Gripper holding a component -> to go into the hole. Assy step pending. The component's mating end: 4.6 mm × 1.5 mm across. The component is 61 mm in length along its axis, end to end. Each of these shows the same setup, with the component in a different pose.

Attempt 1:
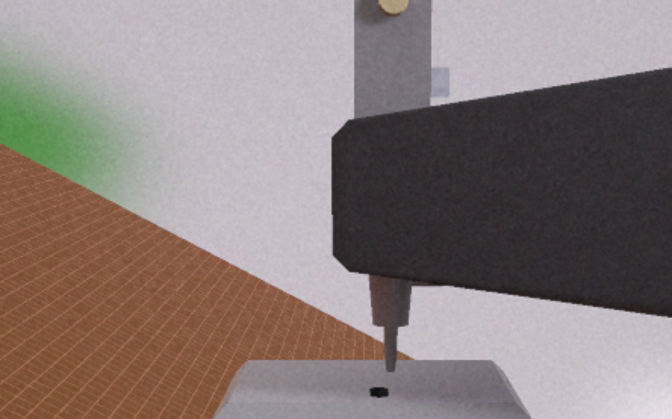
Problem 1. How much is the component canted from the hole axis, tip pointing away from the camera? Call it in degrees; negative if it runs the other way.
-5
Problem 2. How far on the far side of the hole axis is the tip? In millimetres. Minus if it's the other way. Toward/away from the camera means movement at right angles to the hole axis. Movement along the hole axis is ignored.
-0.4
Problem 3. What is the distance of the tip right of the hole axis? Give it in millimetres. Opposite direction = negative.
1.2

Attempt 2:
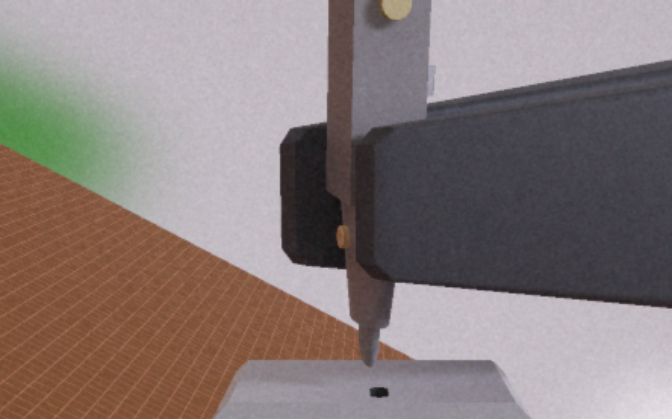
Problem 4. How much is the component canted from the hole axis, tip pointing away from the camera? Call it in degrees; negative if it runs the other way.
6
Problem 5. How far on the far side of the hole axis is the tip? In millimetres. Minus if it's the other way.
2.2
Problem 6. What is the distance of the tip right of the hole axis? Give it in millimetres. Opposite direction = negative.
-1.3

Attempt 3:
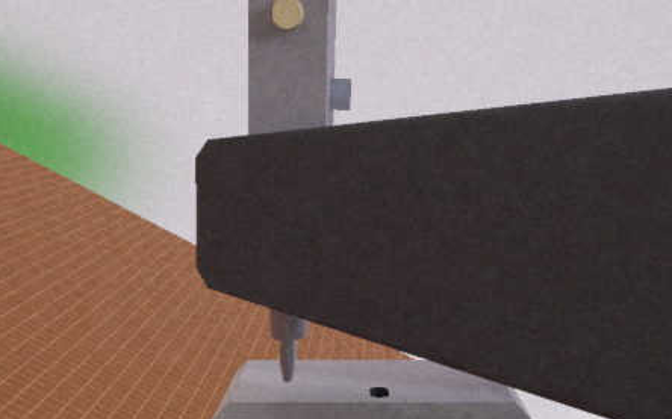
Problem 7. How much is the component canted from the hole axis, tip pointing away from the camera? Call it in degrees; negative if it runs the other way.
2
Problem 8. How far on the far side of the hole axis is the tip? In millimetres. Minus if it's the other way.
0.6
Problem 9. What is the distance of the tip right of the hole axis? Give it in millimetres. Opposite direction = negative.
-10.2

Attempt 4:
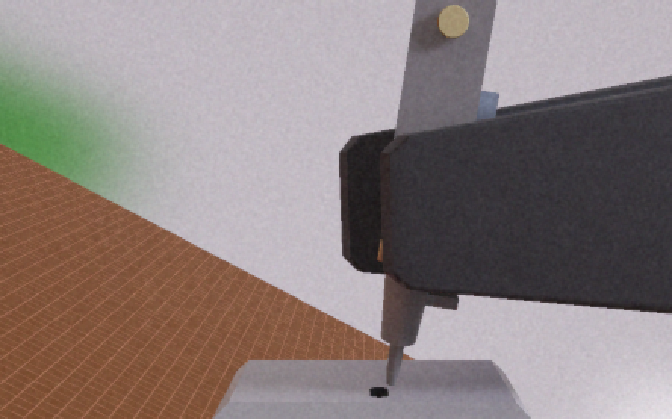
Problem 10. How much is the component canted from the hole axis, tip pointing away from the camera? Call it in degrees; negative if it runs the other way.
3
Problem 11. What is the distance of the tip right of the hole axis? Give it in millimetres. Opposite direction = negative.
1.3

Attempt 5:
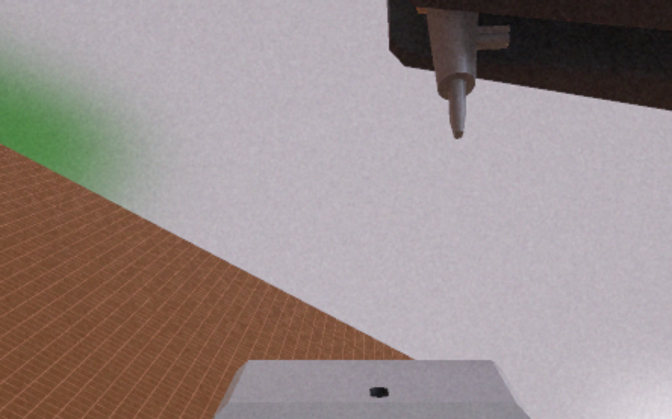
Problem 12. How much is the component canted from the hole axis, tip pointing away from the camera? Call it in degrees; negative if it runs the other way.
-17
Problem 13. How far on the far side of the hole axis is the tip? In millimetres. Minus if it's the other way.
0.5
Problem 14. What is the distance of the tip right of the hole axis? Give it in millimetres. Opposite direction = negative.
8.3

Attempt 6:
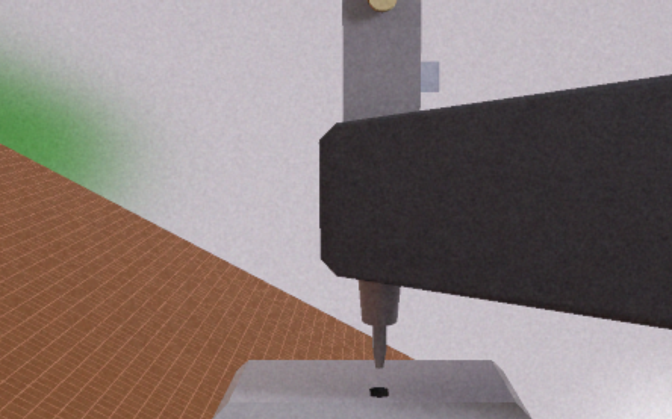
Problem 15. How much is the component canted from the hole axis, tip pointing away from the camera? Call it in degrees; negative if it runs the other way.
0
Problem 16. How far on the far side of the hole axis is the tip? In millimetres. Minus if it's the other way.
0.0
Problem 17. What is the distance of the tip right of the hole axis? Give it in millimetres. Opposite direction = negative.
0.0
